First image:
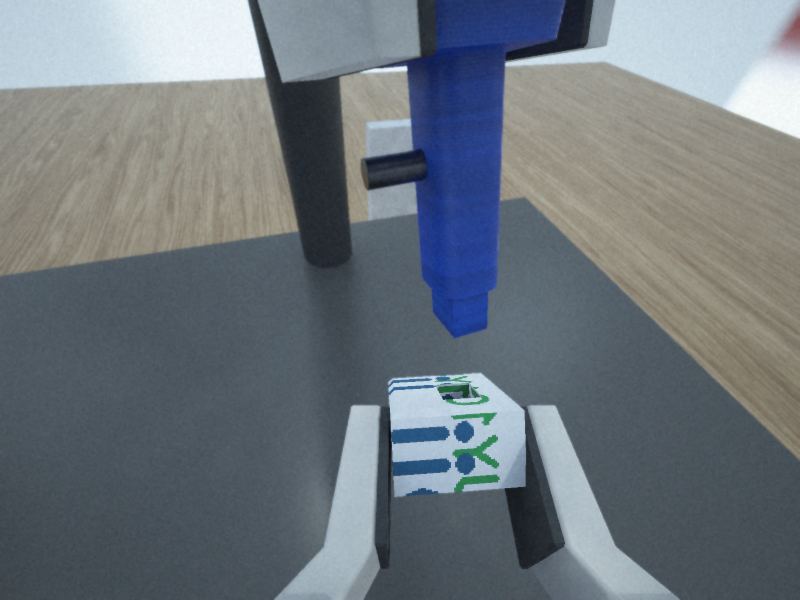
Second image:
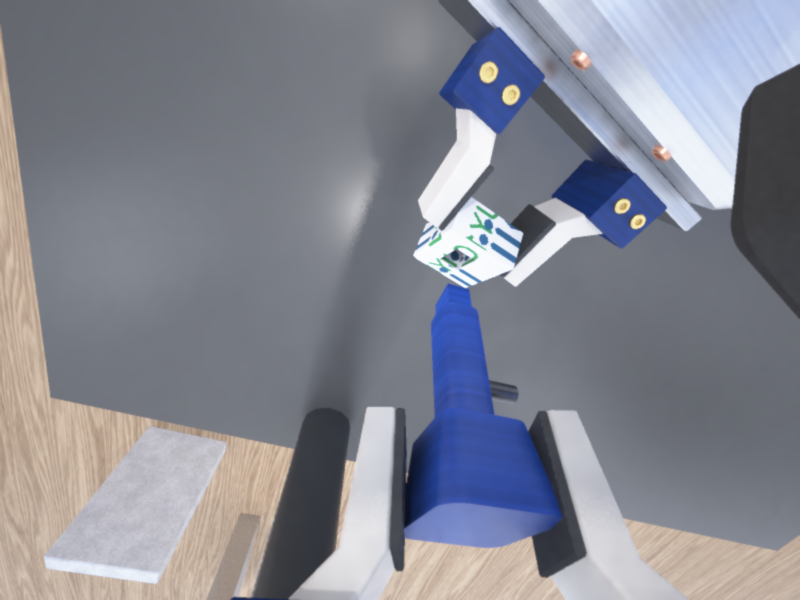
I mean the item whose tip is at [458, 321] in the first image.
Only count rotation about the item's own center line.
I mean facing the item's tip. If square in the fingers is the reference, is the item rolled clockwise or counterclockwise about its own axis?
Counterclockwise
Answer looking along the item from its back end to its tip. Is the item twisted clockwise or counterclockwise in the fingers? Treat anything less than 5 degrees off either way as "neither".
Clockwise
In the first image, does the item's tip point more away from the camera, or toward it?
Away
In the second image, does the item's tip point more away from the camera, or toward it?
Away
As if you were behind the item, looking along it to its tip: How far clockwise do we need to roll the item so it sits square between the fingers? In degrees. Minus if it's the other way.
-20
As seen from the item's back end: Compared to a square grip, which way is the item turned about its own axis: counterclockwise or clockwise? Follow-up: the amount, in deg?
20 degrees clockwise
